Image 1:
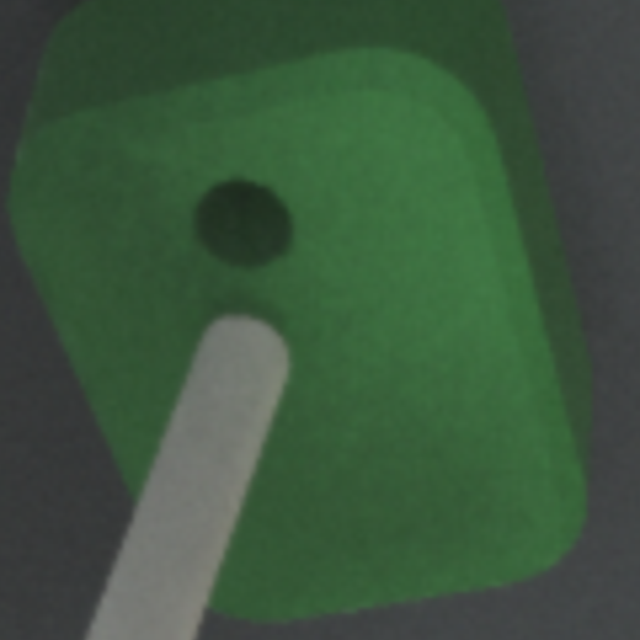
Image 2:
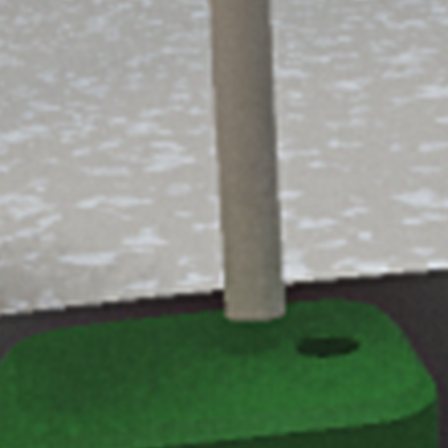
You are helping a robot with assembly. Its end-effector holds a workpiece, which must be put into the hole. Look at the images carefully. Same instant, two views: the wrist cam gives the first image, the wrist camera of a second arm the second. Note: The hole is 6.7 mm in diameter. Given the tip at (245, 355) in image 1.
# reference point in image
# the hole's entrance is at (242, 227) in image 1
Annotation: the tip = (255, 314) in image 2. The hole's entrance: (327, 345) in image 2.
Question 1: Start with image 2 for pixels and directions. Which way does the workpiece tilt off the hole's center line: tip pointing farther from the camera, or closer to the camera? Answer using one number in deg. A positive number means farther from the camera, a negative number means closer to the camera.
-8
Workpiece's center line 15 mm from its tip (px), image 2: (248, 172)

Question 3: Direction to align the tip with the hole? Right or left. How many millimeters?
7.3 mm right
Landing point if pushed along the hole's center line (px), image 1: (251, 322)
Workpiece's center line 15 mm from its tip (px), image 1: (191, 502)
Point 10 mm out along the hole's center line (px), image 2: (323, 254)
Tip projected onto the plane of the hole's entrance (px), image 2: (257, 346)

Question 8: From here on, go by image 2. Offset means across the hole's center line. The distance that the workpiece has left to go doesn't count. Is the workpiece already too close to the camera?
No

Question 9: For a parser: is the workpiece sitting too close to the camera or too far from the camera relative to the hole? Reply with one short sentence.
It is too far from the camera.
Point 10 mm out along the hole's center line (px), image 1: (226, 322)
